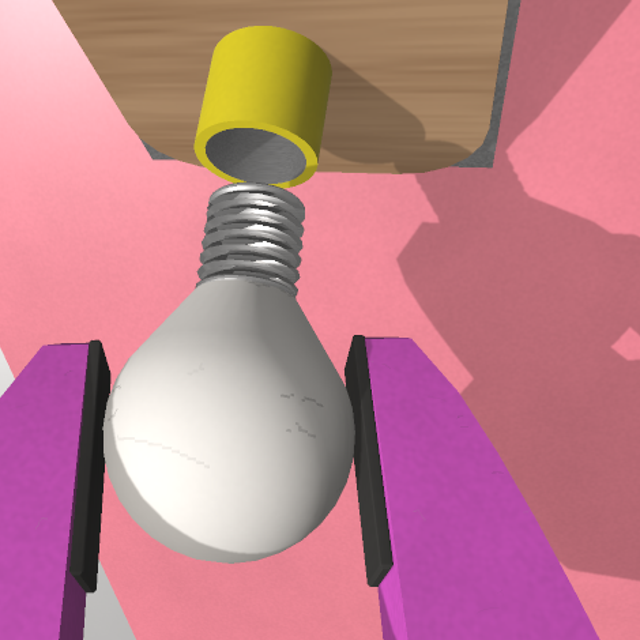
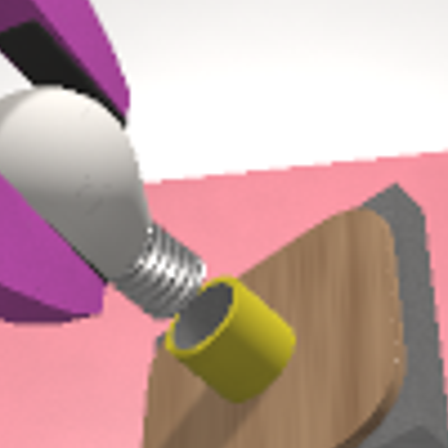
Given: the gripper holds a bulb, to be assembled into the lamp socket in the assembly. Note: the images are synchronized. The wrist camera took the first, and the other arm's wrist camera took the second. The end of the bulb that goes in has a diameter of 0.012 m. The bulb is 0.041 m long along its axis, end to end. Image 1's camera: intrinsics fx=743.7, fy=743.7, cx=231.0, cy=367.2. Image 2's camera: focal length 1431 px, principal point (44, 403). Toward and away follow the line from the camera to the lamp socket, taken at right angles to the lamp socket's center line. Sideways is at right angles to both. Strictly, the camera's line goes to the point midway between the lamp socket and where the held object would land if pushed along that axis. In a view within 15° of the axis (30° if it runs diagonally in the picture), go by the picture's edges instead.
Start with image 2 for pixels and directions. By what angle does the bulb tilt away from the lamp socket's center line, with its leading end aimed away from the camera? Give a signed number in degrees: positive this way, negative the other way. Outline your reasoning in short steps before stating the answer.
If it were straight, the bulb would be seen about 63° from end-on
It's seen about 61° from end-on
Its rear end leans 63 - 61 = 2° towards the camera, so its leading end points away from the camera
So: 2
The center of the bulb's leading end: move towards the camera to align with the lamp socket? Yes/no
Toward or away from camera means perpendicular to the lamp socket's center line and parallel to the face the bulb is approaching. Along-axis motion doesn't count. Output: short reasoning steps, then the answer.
Image 2: leading end at (178, 289), lamp socket at (202, 315)
Image 1: leading end at (257, 204), lamp socket at (255, 157)
Let g be the gap along the axis, d the offset away from image 2's camera, and s the offset downward in image 2
s ≈ -0.6 mm
In image 2 it looks 5.3 mm out along the axis: 0.88 g + 0.48 d = 5.3
In image 1 it looks 1.2 mm across the axis (right is positive): -0.66 d + 0.75 s = 1.2
Solving: g = 7.4 mm, d = -2.5 mm
So: no
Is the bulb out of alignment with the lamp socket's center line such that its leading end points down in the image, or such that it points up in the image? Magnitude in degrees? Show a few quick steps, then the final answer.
Leading end at (178, 289)
30 mm back along its center line: (33, 176)
If it were straight, that would be at (37, 167)
The difference has a component of 9.1 px down in the image
At about 7.04 px/mm, that's 9.1 / 7.04 = 1.3 mm
Its rear end leans asin(1.3 / 30) = 2° that way, so its leading end points up in the image
So: up, 2 deg
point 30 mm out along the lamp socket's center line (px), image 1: (213, 389)
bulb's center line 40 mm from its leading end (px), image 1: (215, 547)
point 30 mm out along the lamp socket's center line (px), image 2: (66, 198)
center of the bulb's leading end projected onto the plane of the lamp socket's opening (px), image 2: (210, 317)
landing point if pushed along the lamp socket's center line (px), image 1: (266, 150)
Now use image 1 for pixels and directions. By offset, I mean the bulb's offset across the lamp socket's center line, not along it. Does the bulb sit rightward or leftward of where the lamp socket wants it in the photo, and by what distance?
Rightward, 1.2 mm
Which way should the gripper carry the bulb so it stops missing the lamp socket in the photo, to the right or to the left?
It should carry it to the left.
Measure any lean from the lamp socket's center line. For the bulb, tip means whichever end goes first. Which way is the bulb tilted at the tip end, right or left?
Left
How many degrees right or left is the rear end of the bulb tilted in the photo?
3° right.
